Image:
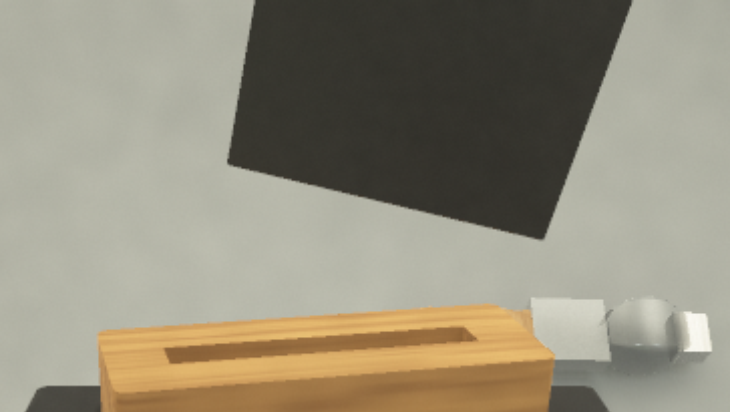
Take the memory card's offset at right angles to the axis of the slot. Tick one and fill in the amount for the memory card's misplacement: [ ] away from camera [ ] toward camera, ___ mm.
Toward camera, 2 mm

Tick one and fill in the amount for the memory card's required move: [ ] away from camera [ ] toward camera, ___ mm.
Away from camera, 2 mm

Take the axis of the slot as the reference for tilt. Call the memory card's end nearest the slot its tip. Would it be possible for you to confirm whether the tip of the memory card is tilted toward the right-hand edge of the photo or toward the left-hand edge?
It is tilted toward the left-hand edge.

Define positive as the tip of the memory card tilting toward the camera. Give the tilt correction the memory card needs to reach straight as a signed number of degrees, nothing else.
12

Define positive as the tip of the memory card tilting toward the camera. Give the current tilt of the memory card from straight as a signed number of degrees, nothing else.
-12

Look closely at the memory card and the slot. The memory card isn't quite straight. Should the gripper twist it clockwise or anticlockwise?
anticlockwise

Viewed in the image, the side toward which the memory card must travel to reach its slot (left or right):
Left

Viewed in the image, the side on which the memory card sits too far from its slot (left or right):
Right
